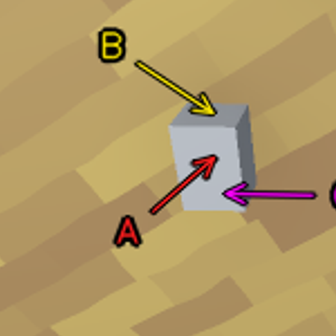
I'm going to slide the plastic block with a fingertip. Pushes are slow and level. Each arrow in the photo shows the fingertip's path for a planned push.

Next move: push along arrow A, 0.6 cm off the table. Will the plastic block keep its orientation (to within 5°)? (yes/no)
no
